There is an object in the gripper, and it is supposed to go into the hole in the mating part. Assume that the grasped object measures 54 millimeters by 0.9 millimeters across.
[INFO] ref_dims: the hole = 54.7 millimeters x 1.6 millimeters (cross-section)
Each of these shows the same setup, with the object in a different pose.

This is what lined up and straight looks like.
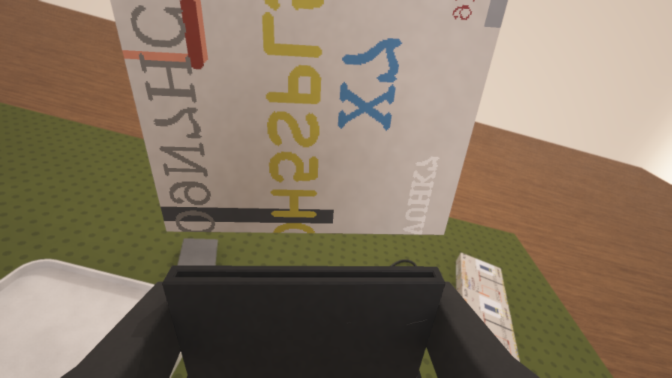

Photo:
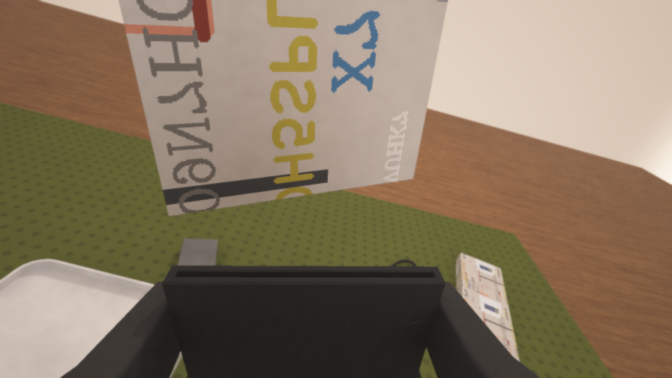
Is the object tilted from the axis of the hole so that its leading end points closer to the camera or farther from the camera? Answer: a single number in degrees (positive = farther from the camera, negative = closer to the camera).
0

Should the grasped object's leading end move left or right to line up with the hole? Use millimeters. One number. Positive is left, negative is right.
-0.7

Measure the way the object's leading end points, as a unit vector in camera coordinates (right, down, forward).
[-0.06, 0.87, 0.49]

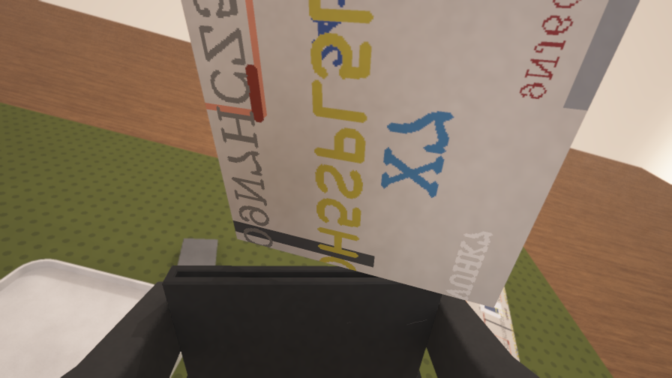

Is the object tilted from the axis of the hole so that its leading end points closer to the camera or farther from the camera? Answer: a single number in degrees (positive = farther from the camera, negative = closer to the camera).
6

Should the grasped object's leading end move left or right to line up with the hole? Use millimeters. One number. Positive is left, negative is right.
9.0

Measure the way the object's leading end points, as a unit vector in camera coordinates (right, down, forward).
[-0.01, 0.82, 0.58]

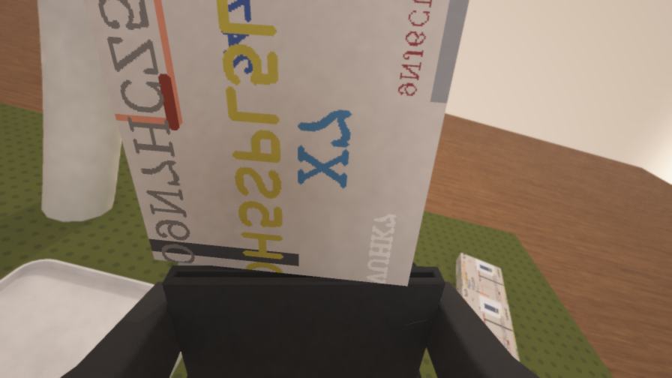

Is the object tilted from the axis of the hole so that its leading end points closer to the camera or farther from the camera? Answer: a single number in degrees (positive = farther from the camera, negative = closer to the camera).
-1

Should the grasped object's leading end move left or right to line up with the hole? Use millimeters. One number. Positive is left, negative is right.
-6.3

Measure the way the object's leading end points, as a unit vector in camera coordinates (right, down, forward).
[-0.06, 0.88, 0.48]

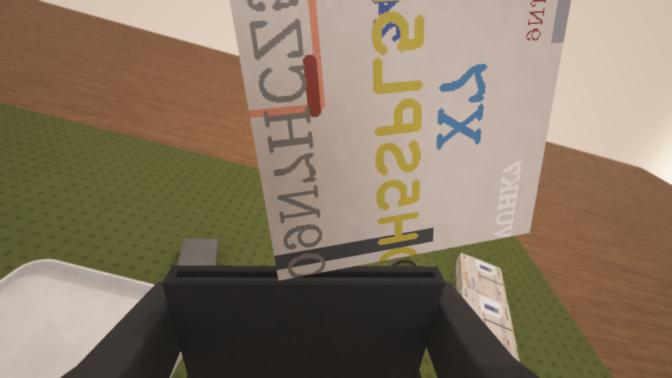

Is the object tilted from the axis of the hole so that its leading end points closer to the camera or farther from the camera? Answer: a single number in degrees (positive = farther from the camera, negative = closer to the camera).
-6

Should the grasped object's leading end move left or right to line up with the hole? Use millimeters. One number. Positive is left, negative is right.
20.7

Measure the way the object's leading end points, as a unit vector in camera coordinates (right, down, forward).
[0.07, 0.92, 0.38]

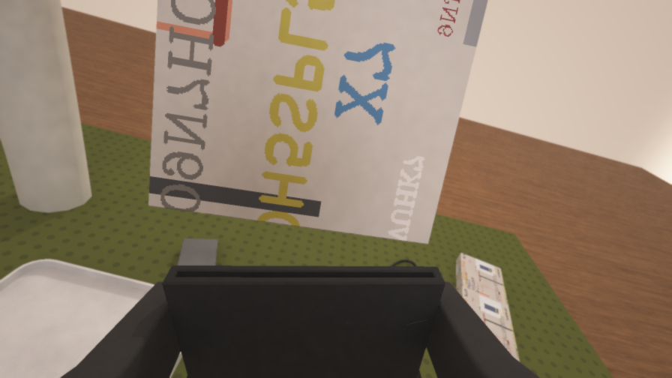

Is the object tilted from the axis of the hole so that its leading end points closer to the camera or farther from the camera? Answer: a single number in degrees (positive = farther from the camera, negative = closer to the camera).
-16

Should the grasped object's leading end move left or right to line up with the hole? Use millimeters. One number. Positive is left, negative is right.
-3.0

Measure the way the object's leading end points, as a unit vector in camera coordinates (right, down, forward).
[-0.17, 0.96, 0.21]

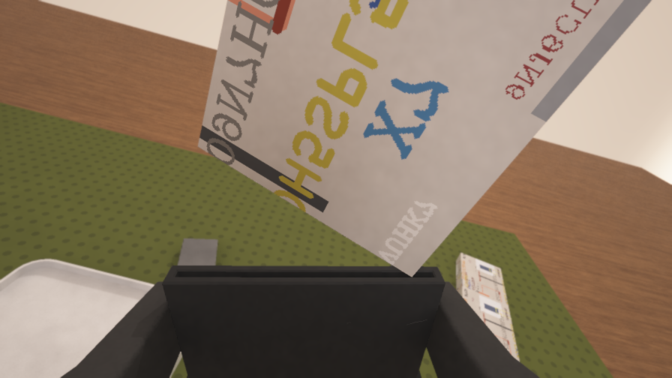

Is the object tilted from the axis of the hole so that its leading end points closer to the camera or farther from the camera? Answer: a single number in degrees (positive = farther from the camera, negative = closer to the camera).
8

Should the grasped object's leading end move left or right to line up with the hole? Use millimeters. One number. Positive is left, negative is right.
-1.7

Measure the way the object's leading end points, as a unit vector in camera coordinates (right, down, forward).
[-0.40, 0.74, 0.54]

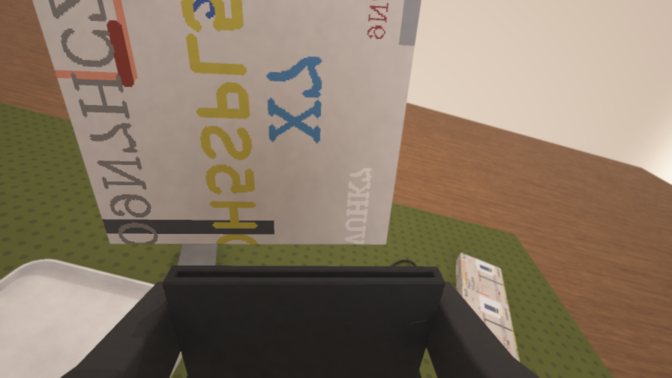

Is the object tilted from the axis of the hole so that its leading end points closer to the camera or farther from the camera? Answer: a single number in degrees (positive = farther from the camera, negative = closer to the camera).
-3

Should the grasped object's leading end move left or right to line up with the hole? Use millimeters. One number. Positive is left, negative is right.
-11.2

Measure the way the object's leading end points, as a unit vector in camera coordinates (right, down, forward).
[-0.05, 0.89, 0.45]
